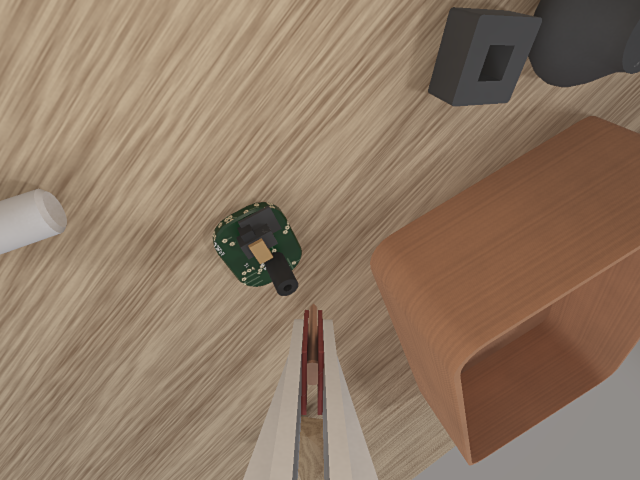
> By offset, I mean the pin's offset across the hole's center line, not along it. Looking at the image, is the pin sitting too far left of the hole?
No

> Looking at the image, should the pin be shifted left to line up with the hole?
Yes

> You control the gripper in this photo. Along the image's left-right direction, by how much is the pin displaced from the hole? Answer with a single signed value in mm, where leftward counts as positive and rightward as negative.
-4.9 mm

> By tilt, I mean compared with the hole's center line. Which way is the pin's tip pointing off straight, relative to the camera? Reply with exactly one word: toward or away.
away

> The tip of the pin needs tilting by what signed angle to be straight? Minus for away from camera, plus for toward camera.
+33°

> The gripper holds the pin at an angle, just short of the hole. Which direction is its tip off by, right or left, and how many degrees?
Right, 12 degrees

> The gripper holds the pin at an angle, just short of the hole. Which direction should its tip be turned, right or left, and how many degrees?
Left, 12 degrees

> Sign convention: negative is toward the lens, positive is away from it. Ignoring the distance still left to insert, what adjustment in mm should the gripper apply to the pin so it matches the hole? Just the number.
-5.6
